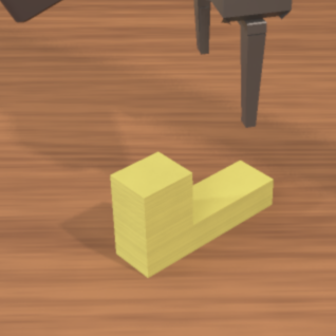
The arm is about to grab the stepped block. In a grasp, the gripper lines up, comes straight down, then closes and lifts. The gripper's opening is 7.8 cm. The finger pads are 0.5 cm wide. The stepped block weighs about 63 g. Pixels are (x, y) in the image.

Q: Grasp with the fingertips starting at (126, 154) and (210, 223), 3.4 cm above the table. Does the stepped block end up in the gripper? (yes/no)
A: yes
